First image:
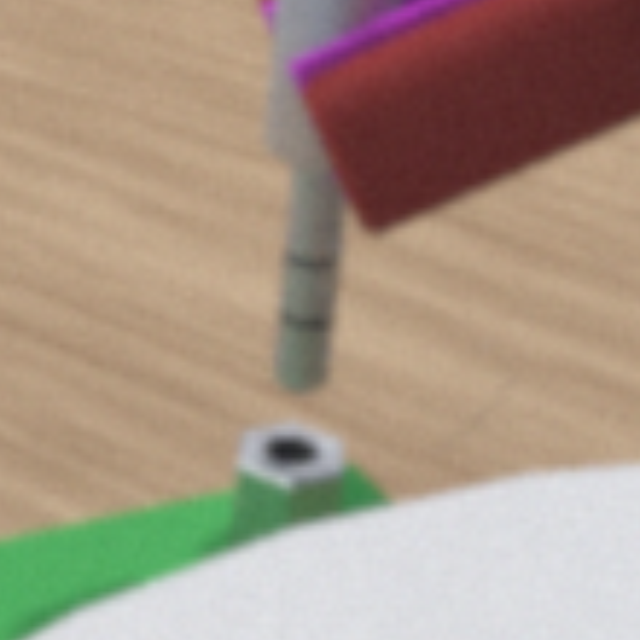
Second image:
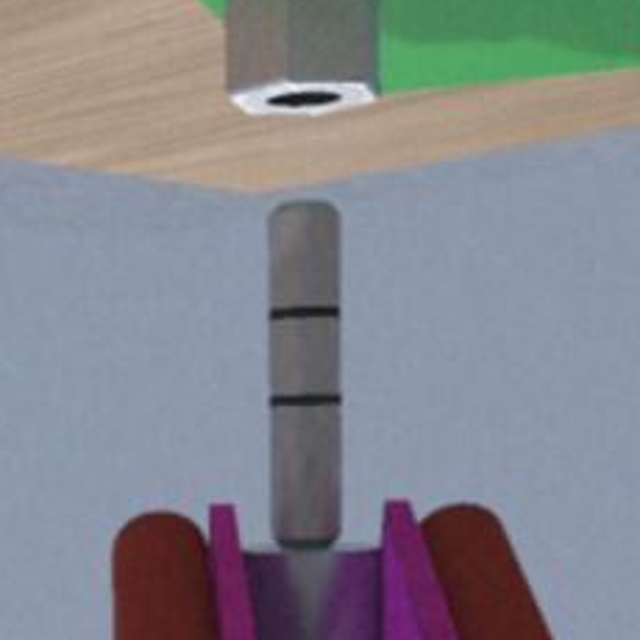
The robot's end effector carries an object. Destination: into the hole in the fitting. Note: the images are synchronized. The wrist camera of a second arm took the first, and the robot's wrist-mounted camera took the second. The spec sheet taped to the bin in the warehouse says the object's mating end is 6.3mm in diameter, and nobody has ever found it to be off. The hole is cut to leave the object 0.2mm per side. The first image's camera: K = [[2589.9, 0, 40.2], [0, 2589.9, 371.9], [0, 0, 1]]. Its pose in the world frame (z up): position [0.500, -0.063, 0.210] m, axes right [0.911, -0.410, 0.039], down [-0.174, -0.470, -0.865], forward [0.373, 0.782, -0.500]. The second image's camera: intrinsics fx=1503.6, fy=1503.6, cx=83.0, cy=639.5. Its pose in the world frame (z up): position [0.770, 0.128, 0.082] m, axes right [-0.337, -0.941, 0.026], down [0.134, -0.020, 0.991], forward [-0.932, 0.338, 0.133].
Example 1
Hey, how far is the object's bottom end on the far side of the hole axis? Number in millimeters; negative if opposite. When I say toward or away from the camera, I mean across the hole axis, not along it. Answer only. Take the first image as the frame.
+0.1

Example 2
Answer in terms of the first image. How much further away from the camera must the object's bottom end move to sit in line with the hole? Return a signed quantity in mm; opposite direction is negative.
-0.1

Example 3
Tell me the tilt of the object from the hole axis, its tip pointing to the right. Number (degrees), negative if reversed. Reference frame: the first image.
0

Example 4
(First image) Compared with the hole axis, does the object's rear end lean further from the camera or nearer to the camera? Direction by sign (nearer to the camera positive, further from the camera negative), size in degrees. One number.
0
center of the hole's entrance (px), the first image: (291, 451)
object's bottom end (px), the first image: (299, 384)
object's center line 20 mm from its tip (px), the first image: (315, 227)
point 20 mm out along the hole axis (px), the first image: (307, 299)
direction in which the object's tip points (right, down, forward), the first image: [-0.04, 0.87, 0.50]
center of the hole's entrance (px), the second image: (303, 98)
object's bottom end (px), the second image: (303, 204)
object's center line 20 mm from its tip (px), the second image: (305, 434)
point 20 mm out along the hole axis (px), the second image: (305, 333)
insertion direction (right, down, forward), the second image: [-0.03, -0.99, -0.13]
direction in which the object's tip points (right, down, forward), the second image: [-0.03, -0.99, -0.13]
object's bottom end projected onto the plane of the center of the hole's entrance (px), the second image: (303, 98)
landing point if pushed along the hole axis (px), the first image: (292, 450)
